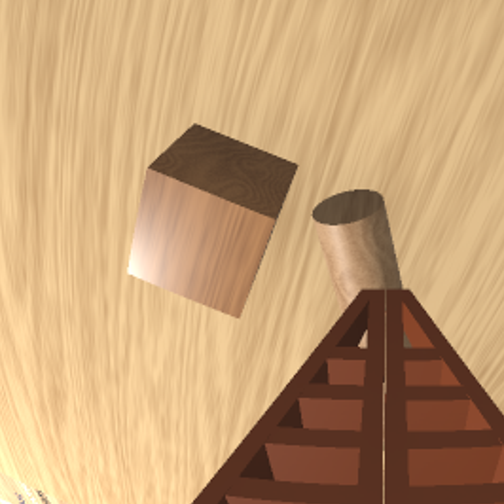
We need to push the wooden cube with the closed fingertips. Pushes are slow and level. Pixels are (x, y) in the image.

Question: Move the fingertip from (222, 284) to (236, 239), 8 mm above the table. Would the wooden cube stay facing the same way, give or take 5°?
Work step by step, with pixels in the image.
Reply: In the image, it goes mostly up.
The center of mass is at (214, 217). Projected to the push's height, it's at (224, 200).
The push's line passes right of the center of mass.
Pushing up, right of the center of mass, turns it counterclockwise.
Answer: No.
